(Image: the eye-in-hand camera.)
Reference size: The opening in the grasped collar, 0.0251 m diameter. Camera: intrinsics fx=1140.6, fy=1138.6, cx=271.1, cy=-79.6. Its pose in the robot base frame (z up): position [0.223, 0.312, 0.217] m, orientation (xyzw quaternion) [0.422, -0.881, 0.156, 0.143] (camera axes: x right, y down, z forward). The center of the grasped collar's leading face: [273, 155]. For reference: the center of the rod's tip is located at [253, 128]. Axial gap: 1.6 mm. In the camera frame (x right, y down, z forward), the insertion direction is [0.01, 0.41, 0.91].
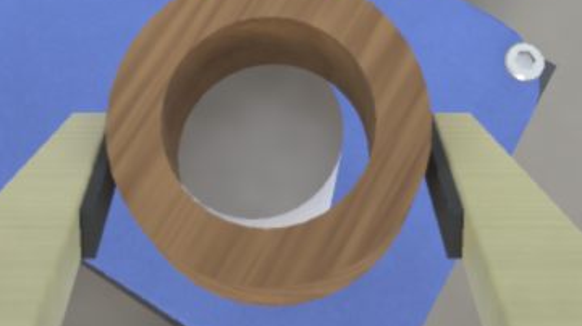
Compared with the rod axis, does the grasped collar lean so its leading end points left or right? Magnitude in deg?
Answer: Right, 1°
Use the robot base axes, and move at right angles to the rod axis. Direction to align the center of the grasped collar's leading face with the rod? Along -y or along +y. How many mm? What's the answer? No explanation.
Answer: -y, 1.1 mm
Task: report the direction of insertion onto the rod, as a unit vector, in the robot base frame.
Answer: [-0.44, -0.12, -0.89]
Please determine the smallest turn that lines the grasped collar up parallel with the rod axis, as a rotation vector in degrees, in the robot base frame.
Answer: [1, -1, 0]
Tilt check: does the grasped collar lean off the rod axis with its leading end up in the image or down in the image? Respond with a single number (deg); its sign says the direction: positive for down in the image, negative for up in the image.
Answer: 0
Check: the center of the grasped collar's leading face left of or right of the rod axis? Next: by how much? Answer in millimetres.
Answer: Right, 2.6 mm
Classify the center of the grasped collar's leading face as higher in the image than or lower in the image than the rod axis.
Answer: Lower
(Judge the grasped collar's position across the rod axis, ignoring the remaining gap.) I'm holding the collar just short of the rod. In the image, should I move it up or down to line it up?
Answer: up
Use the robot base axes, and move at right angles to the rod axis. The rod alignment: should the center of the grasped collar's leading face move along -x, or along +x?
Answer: +x
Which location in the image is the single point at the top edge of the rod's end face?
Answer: [254, 42]
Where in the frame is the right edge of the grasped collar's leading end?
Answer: [417, 154]
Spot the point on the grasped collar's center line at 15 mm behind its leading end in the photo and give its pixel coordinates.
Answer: [269, 127]
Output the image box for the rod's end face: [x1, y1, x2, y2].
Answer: [164, 43, 342, 218]
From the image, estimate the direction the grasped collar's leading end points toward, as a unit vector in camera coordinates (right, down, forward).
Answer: [0.03, 0.42, 0.91]
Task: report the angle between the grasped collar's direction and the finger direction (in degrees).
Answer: 39°
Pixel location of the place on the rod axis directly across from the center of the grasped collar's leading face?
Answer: [253, 125]
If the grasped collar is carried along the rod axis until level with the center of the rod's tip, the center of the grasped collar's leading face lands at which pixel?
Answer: [273, 158]
